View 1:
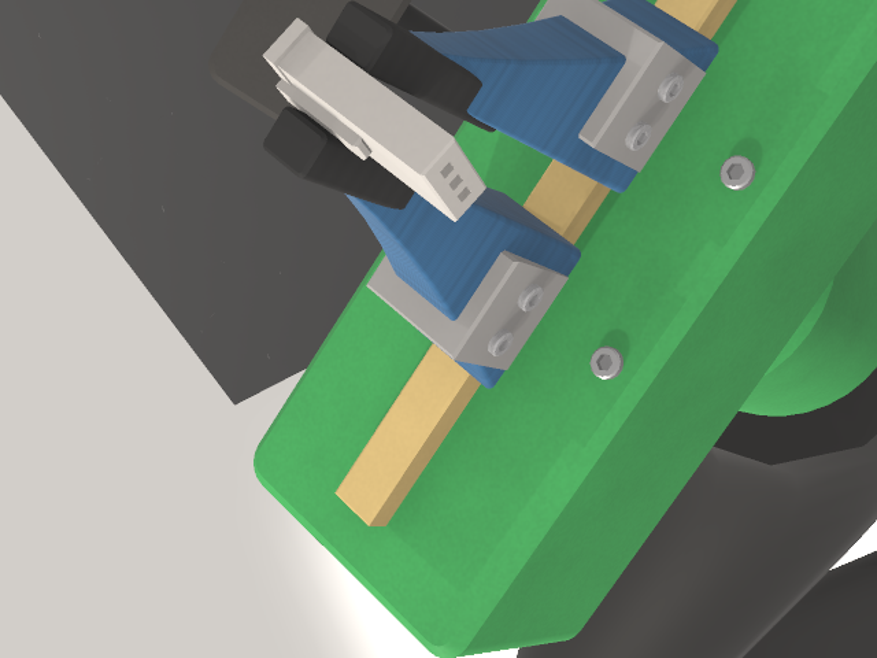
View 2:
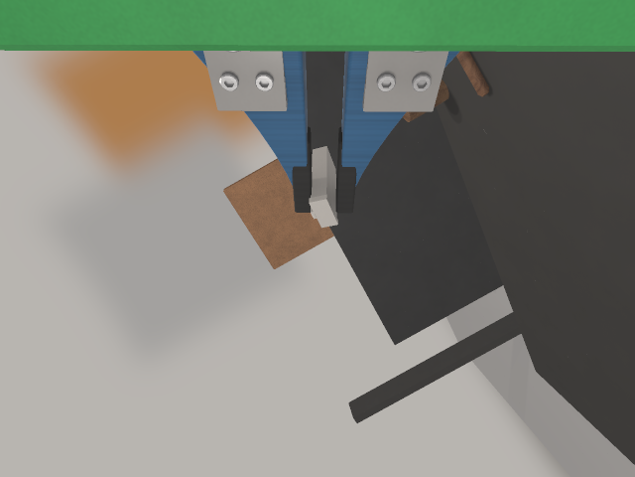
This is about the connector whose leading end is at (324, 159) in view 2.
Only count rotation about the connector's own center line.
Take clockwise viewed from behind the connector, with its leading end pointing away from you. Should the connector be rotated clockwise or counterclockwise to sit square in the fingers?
Clockwise
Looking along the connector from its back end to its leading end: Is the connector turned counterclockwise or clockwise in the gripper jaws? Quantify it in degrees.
Counterclockwise, 18°
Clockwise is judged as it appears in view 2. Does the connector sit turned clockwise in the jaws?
No
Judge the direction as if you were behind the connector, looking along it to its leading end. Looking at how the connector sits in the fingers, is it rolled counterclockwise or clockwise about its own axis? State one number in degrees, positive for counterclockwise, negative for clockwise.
+18
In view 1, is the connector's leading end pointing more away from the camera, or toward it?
Toward
